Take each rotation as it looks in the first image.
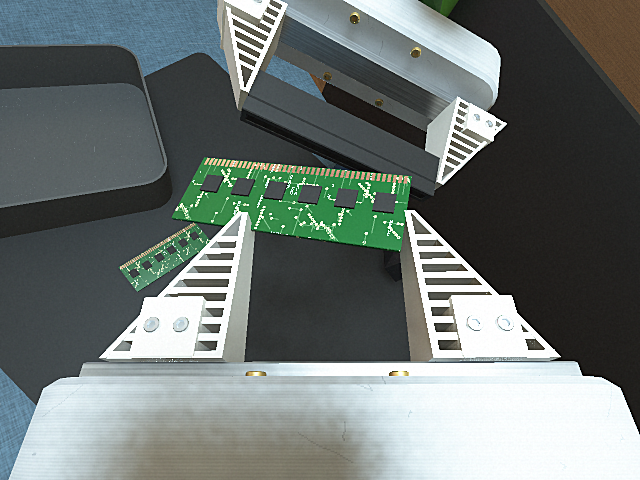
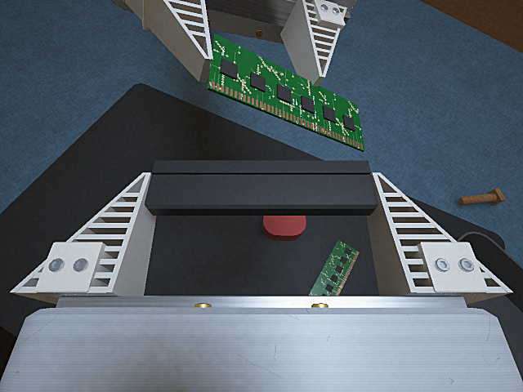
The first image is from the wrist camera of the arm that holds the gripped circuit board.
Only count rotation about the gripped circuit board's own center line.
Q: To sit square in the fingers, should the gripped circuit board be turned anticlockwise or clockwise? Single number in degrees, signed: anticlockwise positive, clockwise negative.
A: -7
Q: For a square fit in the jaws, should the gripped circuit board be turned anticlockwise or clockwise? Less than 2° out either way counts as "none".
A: Clockwise
